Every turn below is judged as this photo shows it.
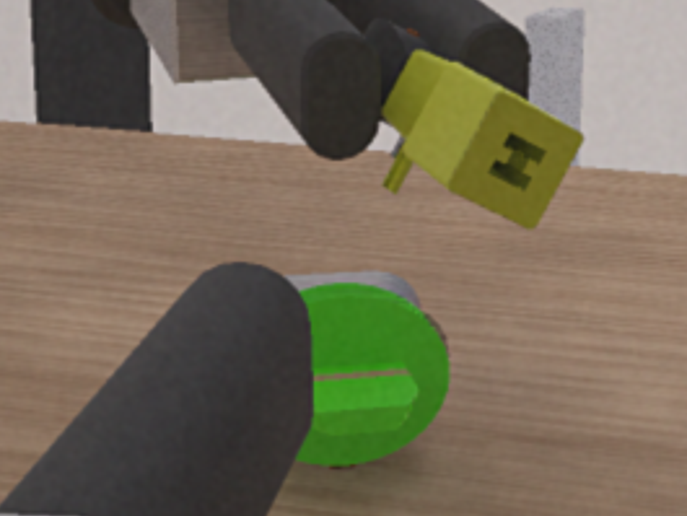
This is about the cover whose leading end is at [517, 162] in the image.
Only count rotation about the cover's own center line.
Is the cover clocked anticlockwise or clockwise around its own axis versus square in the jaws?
clockwise
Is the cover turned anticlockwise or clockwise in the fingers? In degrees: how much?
clockwise, 31 deg
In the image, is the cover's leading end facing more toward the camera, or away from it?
toward
